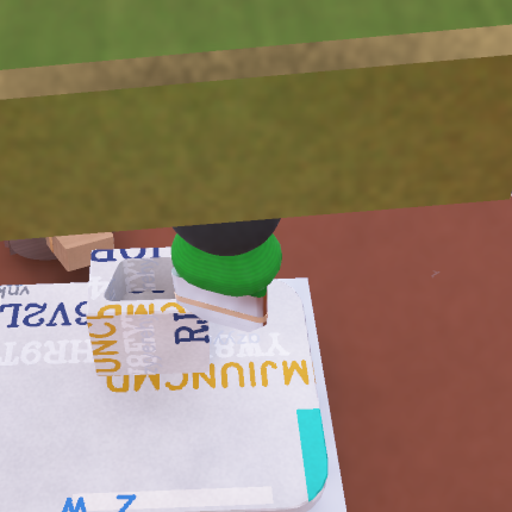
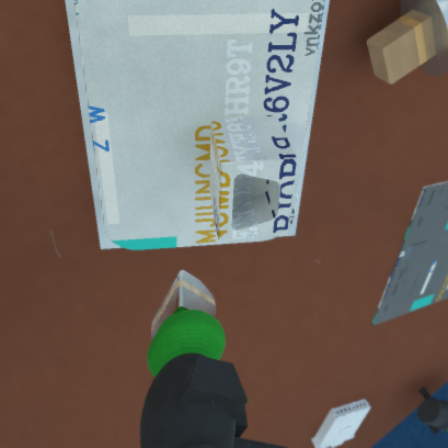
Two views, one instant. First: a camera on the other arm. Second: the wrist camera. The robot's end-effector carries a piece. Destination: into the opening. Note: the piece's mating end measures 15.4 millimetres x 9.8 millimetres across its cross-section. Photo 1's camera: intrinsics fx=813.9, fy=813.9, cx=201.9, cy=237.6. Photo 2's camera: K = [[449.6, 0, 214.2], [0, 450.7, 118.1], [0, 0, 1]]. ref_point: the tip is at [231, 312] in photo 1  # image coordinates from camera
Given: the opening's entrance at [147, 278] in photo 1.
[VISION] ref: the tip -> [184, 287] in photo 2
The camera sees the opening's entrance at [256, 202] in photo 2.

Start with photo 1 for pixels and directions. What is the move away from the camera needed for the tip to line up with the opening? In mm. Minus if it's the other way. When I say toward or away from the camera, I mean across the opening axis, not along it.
+17.0
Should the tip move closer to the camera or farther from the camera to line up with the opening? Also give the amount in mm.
farther, 17.0 mm
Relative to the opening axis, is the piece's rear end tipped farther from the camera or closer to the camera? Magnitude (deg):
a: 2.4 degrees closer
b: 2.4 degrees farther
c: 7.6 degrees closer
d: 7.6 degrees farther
a
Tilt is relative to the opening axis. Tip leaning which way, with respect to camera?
Away from the camera.
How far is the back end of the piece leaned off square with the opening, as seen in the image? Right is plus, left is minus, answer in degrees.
-4.0°
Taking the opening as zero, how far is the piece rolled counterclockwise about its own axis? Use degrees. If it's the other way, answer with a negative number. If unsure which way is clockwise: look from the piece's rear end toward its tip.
-23.9
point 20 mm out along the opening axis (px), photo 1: [140, 200]
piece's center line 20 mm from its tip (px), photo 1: [224, 231]
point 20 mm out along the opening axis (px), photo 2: [276, 272]
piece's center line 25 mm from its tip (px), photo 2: [187, 401]
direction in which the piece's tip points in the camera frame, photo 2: [-0.07, -0.43, 0.90]
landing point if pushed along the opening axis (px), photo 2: [182, 254]
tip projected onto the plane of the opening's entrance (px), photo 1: [230, 347]
